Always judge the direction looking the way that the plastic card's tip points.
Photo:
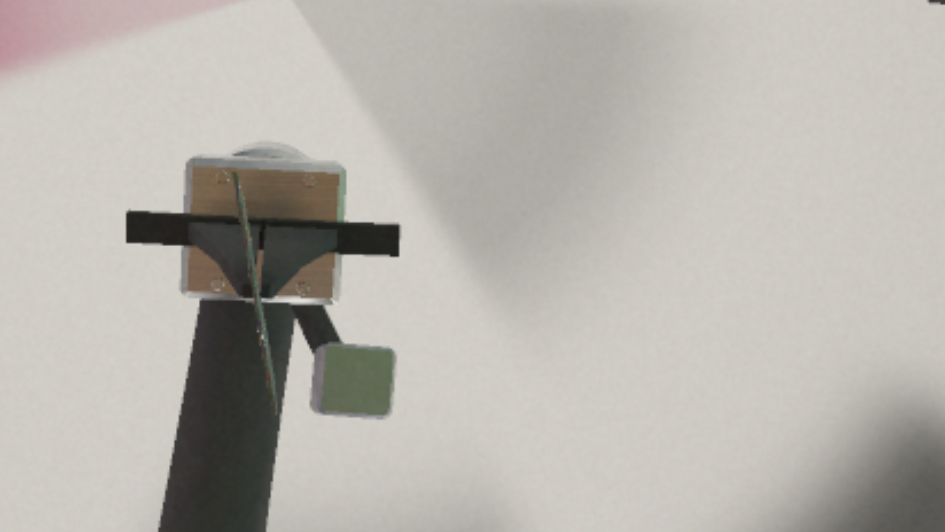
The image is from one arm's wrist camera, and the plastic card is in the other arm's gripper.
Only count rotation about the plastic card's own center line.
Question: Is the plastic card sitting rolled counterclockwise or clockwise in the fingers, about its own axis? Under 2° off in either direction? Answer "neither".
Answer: Clockwise

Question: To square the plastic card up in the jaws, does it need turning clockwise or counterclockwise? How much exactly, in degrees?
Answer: 12° counterclockwise
